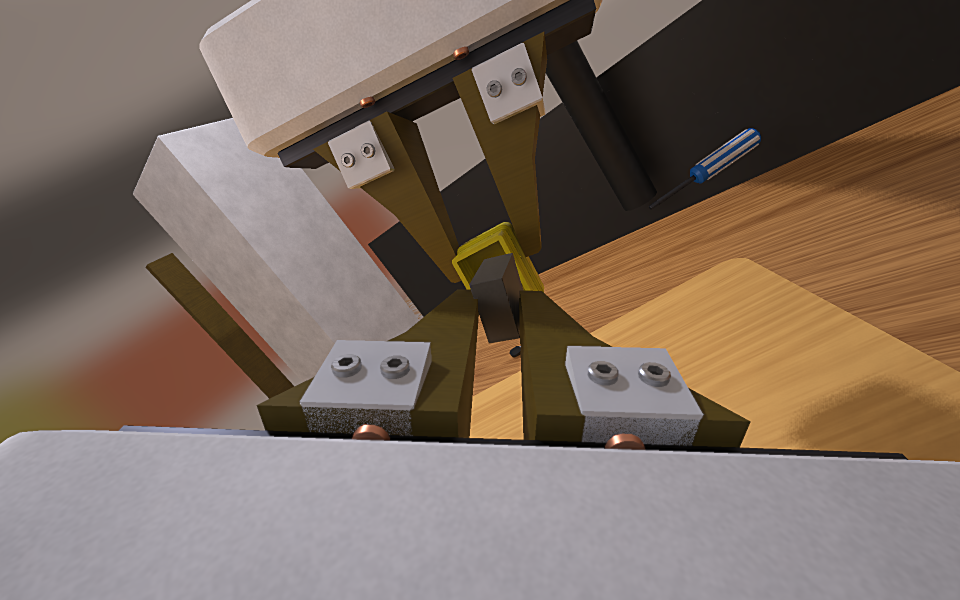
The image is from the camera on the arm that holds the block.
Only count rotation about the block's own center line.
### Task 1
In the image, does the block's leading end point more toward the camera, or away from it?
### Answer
Away

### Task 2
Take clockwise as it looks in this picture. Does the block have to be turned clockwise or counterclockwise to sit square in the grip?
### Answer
Clockwise
